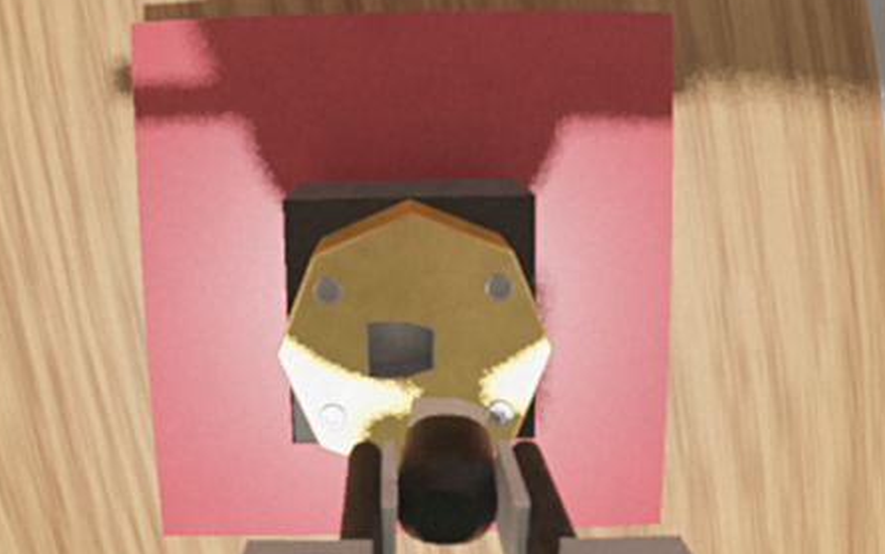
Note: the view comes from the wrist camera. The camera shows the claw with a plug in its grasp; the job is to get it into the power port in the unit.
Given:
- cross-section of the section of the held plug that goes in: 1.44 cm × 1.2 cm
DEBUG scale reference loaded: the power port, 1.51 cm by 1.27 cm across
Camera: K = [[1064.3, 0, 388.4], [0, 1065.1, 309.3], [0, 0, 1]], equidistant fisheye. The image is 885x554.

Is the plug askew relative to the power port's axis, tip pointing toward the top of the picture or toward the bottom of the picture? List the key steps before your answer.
Tip at [448, 425]
30 mm back along its center line: [446, 482]
If it were straight, that would be at [457, 477]
The difference has a component of 5.2 px toward the bottom of the picture
At about 5.32 px/mm, that's 5.2 / 5.32 = 1.0 mm
Its rear end leans asin(1.0 / 30) = 2° that way, so its tip points toward the top of the picture
Answer: Up

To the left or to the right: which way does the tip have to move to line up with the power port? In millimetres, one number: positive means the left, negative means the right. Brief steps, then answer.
Tip at [448, 425], power port at [400, 350]
Gap along the axis ≈ 32.0 mm
Pushed straight in, it lands at [440, 384]
Its miss has a component of 40.0 px to the right
Scale that way ≈ 4.34 px/mm
Offset = 40.0 / 4.34 = 9.2 mm
Answer: +9.2

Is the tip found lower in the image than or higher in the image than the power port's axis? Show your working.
Tip at [448, 425], power port at [400, 350]
Gap along the axis ≈ 32.0 mm
Pushed straight in, it lands at [440, 384]
Its miss has a component of 34.0 px toward the bottom of the picture
Scale that way ≈ 4.2 px/mm
Offset = 34.0 / 4.2 = 8.1 mm
Answer: Lower

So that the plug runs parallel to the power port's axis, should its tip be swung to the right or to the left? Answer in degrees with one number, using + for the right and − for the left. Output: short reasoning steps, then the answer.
Tip at [448, 425]
30 mm back along its center line: [446, 482]
If it were straight, that would be at [457, 477]
The difference has a component of 10.5 px to the left
At about 5.68 px/mm, that's 10.5 / 5.68 = 1.8 mm
Its rear end leans asin(1.8 / 30) = 3° that way, so its tip points to the right
Answer: -3

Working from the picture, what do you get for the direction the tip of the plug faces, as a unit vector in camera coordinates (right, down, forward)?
[0.06, -0.23, 0.97]

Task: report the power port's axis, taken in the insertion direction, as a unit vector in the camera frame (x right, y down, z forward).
[0.00, -0.20, 0.98]
